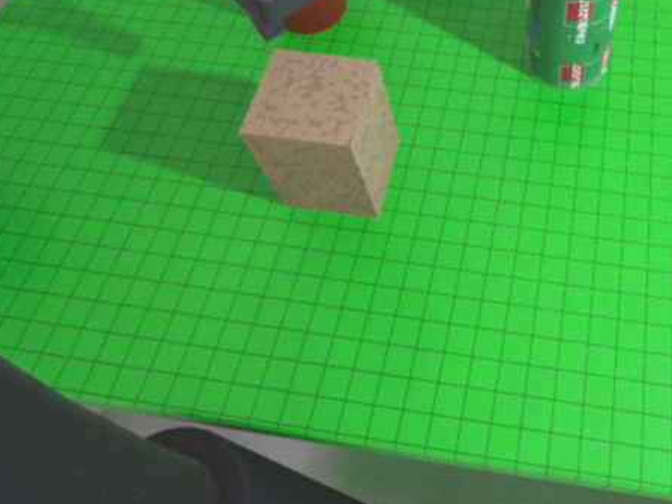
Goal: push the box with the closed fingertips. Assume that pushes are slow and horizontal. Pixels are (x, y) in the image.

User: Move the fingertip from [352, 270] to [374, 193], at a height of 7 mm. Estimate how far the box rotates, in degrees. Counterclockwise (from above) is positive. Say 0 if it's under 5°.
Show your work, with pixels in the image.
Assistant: In the image, it goes mostly up.
The center of mass is at [328, 137]. Projected to the push's height, it's at [341, 168].
The push's line passes right of the center of mass.
Pushing up, right of the center of mass, turns it counterclockwise.
Answer: 32
